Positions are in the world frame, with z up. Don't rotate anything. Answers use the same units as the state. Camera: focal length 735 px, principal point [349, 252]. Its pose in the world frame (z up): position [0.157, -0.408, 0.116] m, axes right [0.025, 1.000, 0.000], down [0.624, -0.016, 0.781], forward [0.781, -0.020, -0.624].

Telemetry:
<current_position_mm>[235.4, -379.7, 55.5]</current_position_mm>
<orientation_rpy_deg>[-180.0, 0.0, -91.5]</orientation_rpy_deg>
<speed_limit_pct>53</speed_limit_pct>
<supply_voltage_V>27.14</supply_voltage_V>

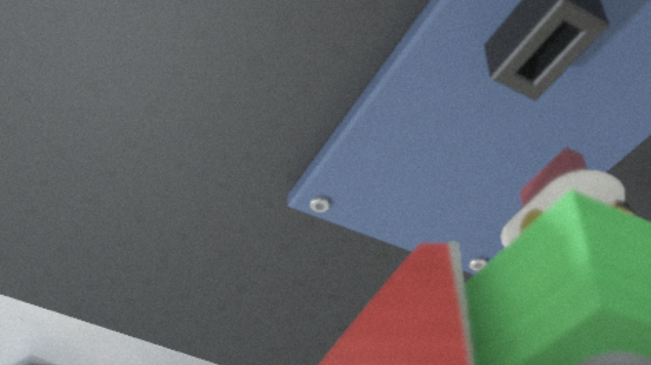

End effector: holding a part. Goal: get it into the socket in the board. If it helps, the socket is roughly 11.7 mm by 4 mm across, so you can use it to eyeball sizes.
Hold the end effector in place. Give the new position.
[235.4, -379.7, 55.5]
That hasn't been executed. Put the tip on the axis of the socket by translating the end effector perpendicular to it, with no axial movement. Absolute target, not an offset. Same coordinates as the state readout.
[231.4, -376.7, 55.5]
